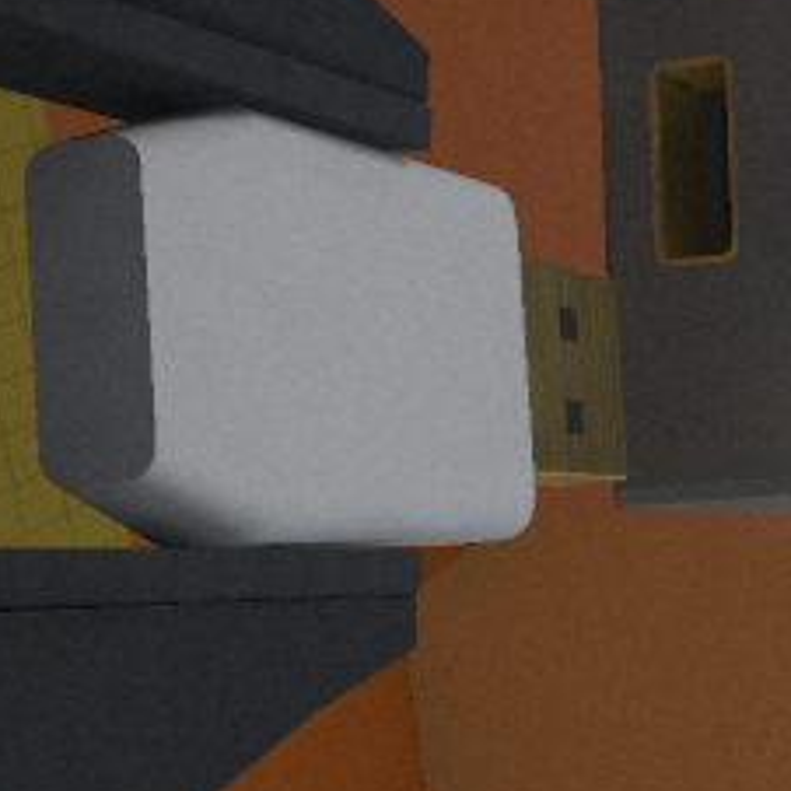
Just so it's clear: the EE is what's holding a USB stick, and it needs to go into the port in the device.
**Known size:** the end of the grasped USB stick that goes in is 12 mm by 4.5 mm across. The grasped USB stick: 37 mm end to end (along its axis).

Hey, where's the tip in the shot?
x=588, y=382
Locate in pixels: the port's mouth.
x=693, y=161
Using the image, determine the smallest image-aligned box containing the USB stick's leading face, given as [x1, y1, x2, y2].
[546, 279, 630, 486]
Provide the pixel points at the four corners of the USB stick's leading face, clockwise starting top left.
x=546, y=287, x=616, y=279, x=630, y=479, x=560, y=486
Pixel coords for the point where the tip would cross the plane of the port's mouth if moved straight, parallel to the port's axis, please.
x=672, y=395
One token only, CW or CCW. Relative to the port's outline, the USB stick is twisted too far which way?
CCW
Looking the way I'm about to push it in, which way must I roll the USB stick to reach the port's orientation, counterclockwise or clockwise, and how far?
Clockwise, 2°.
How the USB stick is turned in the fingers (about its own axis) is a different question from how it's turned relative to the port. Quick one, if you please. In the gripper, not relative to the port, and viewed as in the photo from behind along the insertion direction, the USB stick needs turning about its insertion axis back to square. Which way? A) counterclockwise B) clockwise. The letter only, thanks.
B
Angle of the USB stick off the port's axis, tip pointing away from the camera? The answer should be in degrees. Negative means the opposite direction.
2
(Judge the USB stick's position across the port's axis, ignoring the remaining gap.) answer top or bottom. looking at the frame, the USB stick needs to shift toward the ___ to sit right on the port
top
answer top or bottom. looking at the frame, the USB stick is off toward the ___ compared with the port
bottom
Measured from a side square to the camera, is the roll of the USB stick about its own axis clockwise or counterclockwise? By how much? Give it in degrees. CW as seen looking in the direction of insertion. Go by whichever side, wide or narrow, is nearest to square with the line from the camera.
Counterclockwise, 14°
